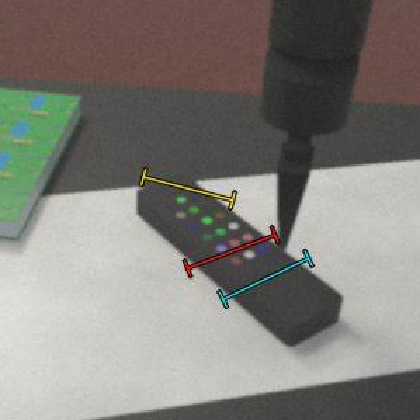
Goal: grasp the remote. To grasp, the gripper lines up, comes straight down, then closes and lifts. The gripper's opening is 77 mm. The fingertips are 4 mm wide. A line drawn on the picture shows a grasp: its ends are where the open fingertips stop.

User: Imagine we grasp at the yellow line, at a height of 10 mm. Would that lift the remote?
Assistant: No.
